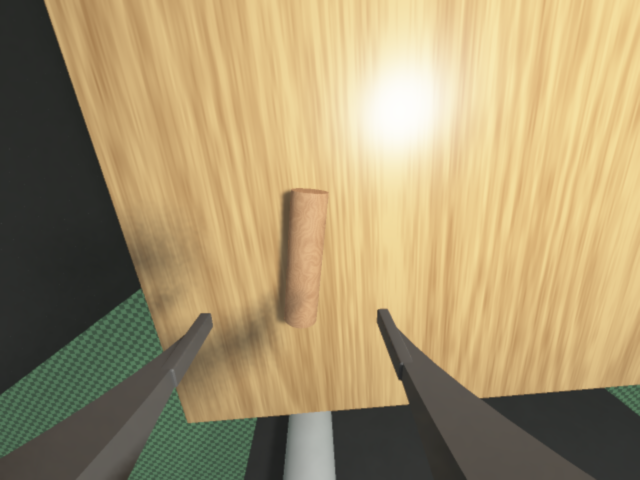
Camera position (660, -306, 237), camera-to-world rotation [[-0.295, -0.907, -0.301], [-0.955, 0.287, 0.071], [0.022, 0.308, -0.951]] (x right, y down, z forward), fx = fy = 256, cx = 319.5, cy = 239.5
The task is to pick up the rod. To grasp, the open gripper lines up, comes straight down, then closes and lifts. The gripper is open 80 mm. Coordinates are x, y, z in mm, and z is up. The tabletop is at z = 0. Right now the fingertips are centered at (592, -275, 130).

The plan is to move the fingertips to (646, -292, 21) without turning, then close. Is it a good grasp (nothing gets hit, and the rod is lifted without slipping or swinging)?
No

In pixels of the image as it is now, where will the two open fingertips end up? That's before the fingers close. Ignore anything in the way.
(254, 181) and (351, 179)

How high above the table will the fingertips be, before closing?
21 mm

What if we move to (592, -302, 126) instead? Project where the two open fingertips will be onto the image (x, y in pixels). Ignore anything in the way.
(266, 299) and (427, 296)

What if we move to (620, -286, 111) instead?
(224, 248) and (378, 245)

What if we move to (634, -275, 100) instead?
(201, 225) and (346, 222)

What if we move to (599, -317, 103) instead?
(294, 261) and (434, 258)
